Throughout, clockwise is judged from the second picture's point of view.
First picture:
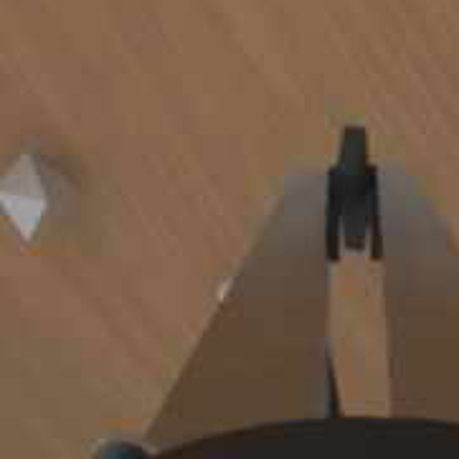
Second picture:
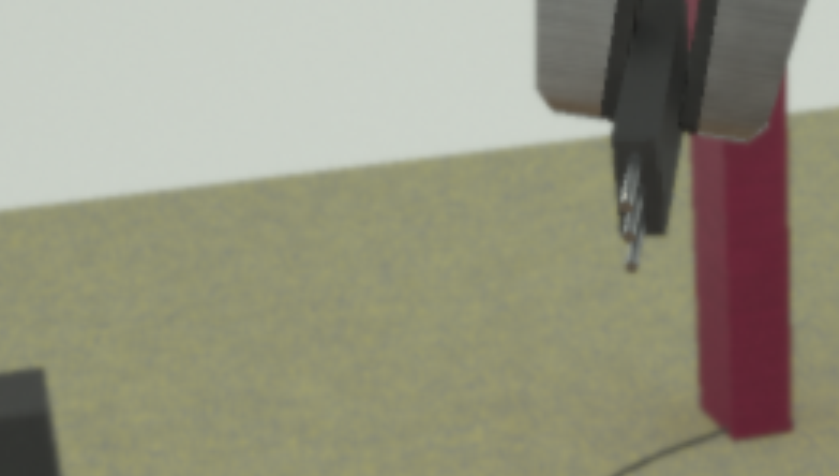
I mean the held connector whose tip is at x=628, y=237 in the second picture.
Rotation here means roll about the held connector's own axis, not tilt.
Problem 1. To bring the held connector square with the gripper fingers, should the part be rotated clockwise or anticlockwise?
Clockwise

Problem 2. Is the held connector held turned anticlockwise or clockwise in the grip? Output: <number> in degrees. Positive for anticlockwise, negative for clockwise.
11

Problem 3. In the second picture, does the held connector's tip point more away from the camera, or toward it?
Toward
